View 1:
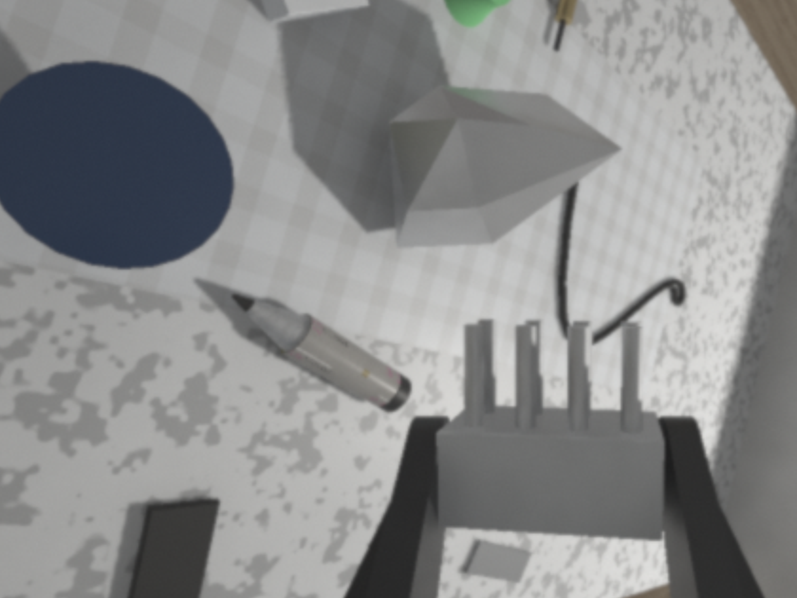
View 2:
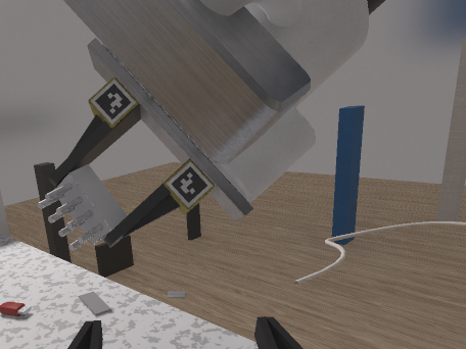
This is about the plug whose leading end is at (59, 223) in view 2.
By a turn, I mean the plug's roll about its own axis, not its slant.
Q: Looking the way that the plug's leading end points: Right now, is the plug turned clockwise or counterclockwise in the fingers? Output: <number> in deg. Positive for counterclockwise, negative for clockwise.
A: 7
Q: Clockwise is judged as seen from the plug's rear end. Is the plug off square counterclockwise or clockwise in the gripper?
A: counterclockwise
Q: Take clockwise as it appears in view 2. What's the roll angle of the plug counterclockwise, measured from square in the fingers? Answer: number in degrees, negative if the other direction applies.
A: -7
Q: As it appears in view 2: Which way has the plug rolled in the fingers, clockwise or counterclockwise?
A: clockwise
